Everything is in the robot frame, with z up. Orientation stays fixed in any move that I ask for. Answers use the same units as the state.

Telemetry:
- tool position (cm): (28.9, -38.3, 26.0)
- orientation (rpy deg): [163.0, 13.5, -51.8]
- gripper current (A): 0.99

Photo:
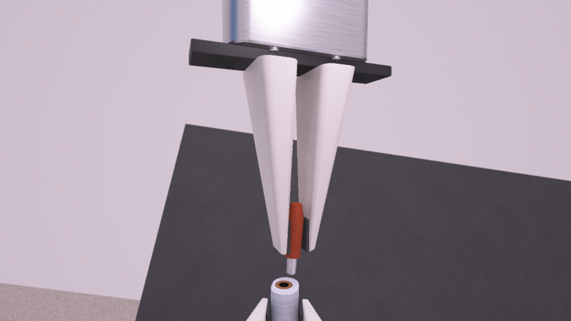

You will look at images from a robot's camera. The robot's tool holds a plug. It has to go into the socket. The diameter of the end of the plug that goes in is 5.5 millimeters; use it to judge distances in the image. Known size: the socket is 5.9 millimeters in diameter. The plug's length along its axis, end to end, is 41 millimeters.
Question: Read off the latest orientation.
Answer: [163.0, 13.5, -51.8]
